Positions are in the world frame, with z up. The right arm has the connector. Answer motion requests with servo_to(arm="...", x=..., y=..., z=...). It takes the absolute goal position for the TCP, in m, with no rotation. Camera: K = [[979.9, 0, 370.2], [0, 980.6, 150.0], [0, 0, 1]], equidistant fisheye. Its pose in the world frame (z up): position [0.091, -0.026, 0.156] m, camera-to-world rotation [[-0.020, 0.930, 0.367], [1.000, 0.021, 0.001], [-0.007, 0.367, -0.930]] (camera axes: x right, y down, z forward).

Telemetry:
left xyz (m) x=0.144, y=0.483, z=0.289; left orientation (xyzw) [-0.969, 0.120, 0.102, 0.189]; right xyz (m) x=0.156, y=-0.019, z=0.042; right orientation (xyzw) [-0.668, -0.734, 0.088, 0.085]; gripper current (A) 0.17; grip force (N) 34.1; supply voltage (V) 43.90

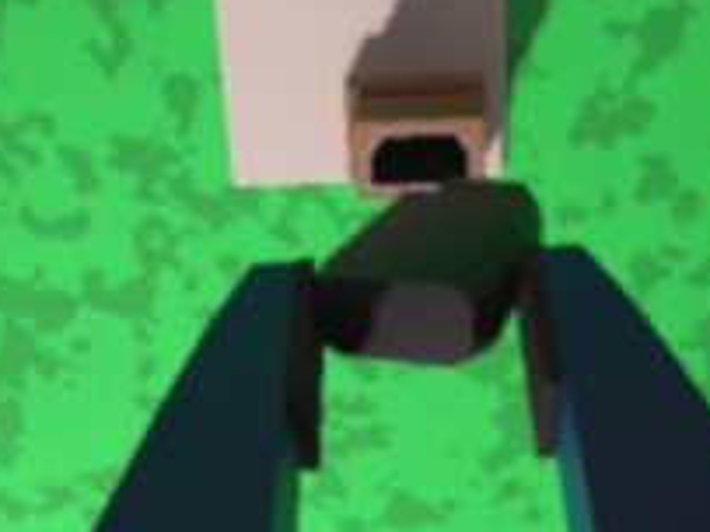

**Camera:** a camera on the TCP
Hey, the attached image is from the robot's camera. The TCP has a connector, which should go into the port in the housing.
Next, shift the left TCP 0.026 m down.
servo_to(arm="left", x=0.144, y=0.483, z=0.263)
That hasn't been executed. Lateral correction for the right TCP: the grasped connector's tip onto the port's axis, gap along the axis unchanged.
servo_to(arm="right", x=0.155, y=-0.030, z=0.042)
